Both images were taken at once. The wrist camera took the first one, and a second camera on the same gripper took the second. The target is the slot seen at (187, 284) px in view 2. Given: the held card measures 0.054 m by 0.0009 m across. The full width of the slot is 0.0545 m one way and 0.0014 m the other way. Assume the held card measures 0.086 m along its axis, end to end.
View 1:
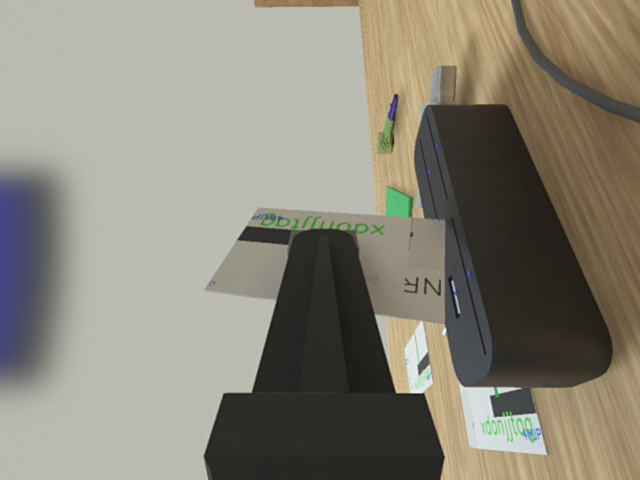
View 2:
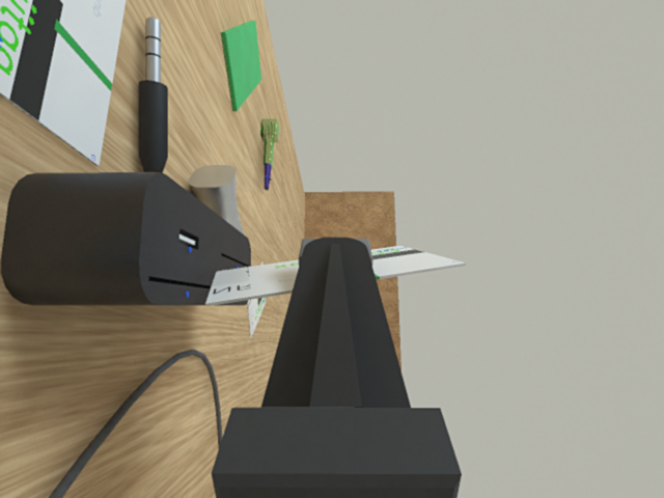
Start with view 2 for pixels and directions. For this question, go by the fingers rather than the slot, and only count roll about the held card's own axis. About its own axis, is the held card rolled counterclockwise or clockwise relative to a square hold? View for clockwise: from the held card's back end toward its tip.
Clockwise
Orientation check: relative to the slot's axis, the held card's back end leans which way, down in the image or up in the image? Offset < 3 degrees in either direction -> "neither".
Up
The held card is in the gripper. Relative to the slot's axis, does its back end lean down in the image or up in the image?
Up
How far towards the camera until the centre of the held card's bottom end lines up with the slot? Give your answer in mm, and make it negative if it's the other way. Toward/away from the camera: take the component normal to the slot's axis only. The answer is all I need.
5.6
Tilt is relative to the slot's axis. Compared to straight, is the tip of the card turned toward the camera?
Yes
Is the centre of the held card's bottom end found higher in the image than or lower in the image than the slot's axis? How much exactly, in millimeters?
Lower, 0.5 mm
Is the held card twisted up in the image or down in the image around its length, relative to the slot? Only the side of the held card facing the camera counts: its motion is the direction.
Down
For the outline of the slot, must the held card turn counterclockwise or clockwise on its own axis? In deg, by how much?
Clockwise, 16 degrees
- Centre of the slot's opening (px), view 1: (466, 278)
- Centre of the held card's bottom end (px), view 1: (445, 264)
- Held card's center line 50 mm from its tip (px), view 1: (314, 251)
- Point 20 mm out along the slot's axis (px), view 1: (411, 278)
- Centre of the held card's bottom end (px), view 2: (211, 285)
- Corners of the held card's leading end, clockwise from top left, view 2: (215, 271), (216, 273), (206, 305), (205, 302)
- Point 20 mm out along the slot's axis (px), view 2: (244, 284)
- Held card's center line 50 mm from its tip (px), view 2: (344, 266)
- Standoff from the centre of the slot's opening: 6.8 mm
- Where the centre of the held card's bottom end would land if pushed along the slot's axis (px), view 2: (193, 285)
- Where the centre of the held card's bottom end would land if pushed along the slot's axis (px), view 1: (463, 264)
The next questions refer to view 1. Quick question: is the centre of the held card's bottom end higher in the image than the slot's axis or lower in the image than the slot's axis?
Higher
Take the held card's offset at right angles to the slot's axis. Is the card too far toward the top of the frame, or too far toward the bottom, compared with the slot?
Too far toward the top
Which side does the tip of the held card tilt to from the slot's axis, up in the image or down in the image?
Down
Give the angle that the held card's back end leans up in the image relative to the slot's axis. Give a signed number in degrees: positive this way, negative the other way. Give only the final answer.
6
